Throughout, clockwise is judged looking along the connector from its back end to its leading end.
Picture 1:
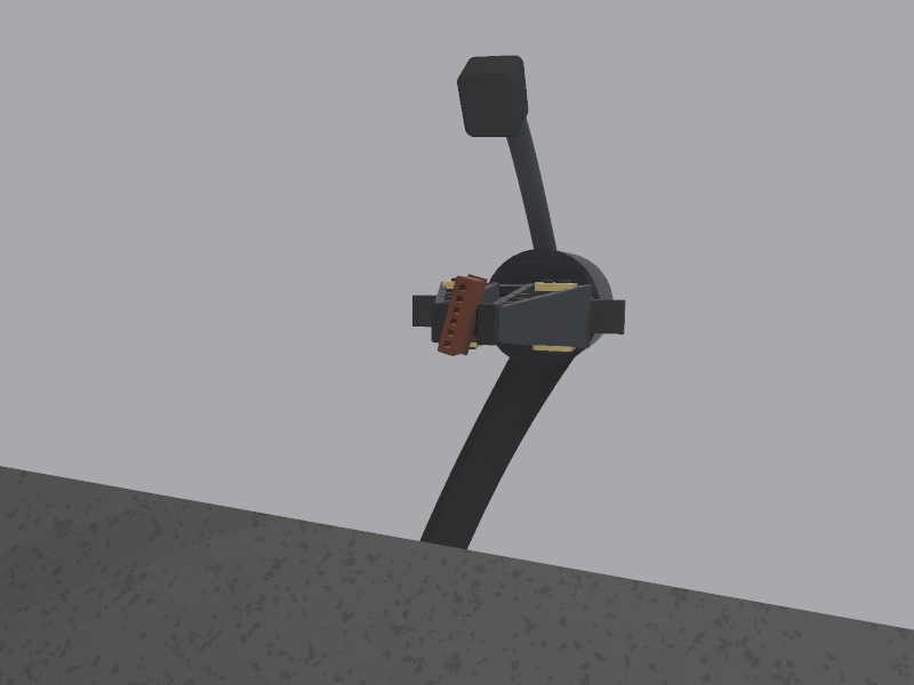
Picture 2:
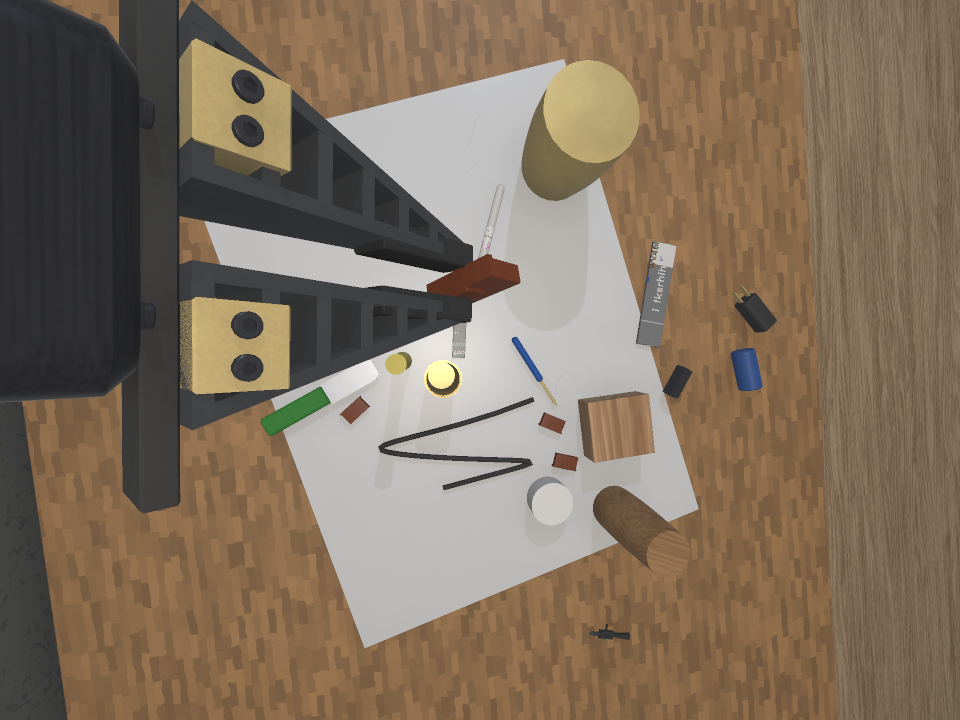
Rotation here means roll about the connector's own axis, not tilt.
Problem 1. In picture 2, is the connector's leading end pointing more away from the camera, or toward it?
Away
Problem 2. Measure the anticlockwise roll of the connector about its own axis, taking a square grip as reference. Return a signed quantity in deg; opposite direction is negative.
14
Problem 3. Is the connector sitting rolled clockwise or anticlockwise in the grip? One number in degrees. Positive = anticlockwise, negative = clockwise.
14
